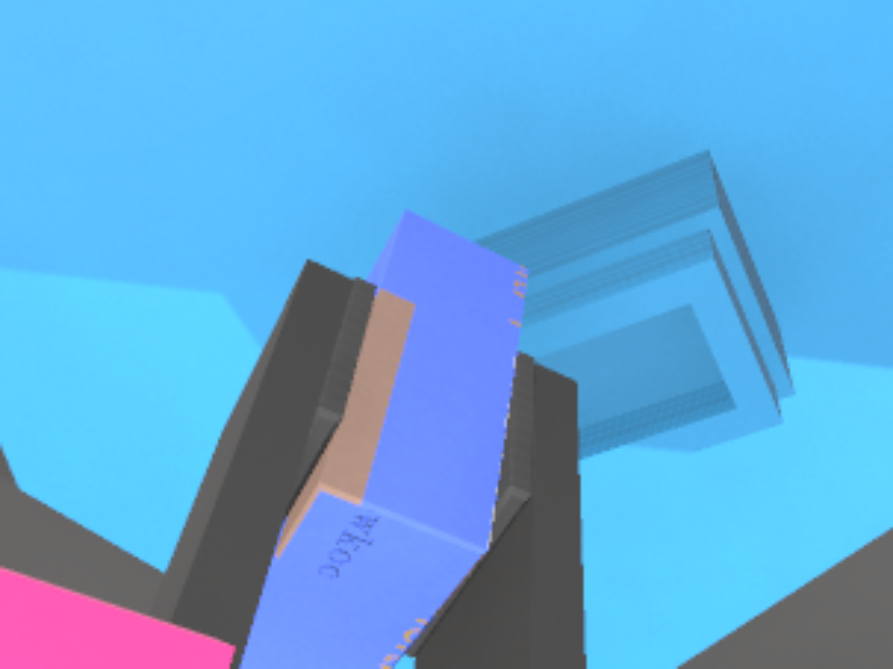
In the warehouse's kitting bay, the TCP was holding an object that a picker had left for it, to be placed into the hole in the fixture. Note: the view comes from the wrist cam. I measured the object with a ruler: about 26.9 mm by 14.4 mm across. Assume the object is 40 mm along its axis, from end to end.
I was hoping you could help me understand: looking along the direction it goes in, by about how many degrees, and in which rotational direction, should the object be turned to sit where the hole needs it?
36.1° clockwise

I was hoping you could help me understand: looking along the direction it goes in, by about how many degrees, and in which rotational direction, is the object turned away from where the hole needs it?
36.1° counterclockwise

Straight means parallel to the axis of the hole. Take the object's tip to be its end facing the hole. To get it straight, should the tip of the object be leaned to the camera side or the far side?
Lean it 5.6° to the far side.

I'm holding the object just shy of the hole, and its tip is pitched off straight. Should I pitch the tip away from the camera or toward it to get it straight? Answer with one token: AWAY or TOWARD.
AWAY

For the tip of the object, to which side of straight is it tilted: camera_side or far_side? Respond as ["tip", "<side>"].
["tip", "camera_side"]

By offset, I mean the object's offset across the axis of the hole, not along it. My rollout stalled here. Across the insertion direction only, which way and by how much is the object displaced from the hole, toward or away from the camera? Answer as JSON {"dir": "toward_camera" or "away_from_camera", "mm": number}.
{"dir": "toward_camera", "mm": 9.3}

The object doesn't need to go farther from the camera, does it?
Yes, it does.

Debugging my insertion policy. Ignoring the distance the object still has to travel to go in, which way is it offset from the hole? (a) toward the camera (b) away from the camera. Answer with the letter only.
a

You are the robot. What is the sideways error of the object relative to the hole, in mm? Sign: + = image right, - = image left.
-22.6 mm

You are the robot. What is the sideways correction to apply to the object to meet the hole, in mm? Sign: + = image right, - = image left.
+22.6 mm

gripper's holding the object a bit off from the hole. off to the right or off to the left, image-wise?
to the left
